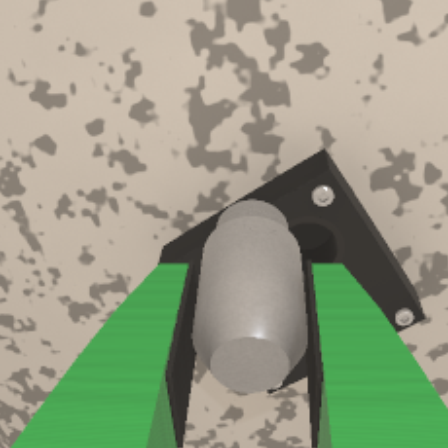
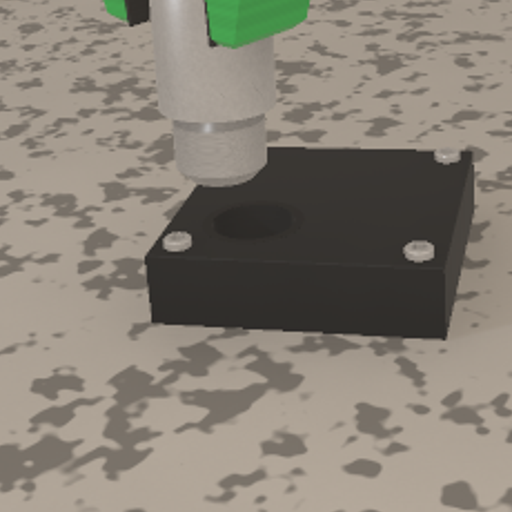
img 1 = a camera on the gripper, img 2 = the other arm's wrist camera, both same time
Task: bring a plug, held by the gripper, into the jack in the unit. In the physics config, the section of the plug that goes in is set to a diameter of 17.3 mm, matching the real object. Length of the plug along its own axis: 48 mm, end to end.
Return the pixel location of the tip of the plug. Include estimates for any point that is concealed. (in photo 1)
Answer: (252, 225)
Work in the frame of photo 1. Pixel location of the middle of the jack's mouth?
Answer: (307, 249)
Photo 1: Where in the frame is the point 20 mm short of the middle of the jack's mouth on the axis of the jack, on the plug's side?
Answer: (311, 289)
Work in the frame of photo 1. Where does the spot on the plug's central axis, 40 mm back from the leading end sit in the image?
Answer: (250, 336)
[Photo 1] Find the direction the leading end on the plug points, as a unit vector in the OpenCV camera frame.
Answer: [-0.02, -0.61, 0.79]
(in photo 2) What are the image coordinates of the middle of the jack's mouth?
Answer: (253, 221)
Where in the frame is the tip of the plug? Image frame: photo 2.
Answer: (222, 175)
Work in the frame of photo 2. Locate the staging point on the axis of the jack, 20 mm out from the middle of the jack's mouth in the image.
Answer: (246, 133)
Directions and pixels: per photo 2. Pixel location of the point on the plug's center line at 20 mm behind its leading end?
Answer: (215, 73)
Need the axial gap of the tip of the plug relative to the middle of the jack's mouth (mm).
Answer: 21.0 mm
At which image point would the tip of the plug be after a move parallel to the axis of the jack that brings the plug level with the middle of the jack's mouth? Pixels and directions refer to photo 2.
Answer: (231, 274)
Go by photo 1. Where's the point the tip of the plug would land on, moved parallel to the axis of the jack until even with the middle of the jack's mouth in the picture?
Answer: (254, 188)
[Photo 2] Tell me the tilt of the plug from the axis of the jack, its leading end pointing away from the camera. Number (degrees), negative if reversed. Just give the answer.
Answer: -2
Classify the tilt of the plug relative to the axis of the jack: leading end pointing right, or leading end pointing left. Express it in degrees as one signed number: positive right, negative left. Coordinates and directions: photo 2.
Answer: -1
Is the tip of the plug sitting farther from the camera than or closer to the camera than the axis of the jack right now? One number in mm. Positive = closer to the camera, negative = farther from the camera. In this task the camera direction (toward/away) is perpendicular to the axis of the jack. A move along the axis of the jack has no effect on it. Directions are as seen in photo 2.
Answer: 24.3
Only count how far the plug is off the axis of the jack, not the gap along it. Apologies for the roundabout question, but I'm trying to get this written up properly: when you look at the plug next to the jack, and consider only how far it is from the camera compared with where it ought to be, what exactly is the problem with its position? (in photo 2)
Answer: It's too close to the camera
